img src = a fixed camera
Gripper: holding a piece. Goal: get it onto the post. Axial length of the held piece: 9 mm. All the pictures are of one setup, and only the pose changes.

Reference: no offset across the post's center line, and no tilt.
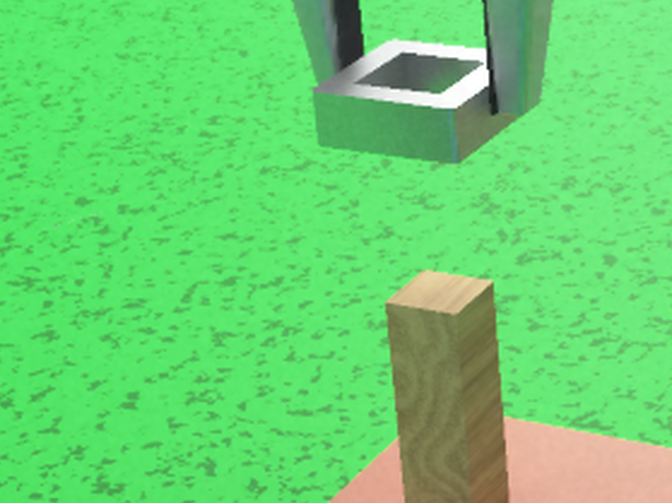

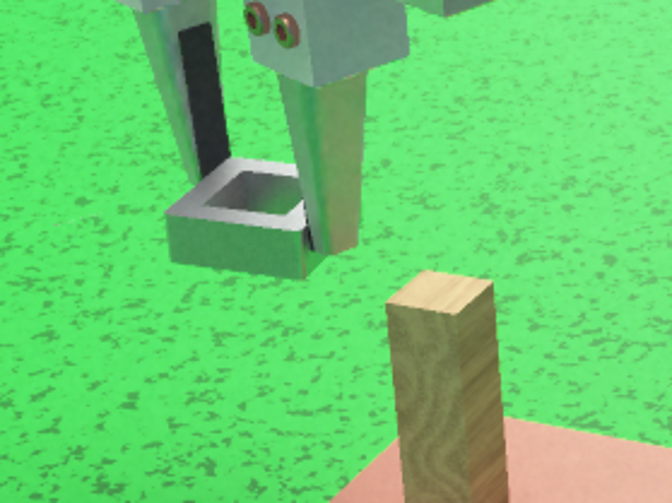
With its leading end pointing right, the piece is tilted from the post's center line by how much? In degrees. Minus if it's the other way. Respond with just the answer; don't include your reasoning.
-1.6

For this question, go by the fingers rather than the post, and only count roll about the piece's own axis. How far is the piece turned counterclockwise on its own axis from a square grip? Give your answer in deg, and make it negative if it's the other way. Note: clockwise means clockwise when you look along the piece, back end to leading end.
31.2

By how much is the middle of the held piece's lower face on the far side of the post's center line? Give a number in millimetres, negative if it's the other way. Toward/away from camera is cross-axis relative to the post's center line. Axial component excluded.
22

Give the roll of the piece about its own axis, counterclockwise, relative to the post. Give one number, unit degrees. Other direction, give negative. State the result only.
6.9

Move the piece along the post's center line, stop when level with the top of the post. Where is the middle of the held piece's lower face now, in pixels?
(269, 253)

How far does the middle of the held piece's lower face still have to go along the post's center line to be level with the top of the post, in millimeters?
2 mm

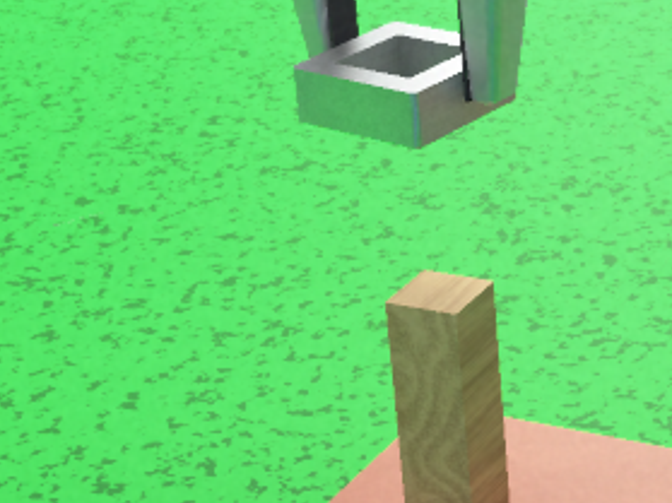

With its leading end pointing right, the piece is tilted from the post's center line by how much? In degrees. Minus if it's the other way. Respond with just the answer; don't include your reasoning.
0.0

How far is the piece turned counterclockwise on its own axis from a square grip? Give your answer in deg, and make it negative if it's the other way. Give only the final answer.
-1.3

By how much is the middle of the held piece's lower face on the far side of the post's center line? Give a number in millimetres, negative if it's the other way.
4

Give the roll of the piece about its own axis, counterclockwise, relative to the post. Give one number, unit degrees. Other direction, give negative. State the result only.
-10.3

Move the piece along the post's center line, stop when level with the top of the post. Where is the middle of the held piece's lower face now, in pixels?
(423, 282)

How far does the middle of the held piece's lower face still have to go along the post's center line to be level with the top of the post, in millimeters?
30 mm
